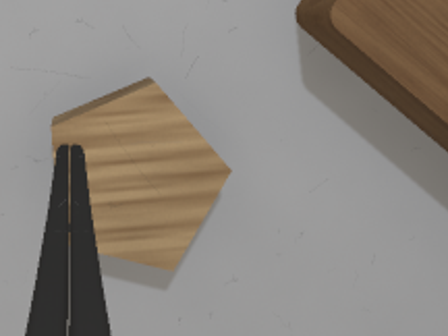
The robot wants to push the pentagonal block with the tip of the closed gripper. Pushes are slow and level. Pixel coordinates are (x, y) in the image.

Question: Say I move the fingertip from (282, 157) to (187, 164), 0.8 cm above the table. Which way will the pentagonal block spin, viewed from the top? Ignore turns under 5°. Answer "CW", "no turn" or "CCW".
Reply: no turn

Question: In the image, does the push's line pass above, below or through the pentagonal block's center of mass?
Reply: Through it

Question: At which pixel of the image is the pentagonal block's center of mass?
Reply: (131, 171)
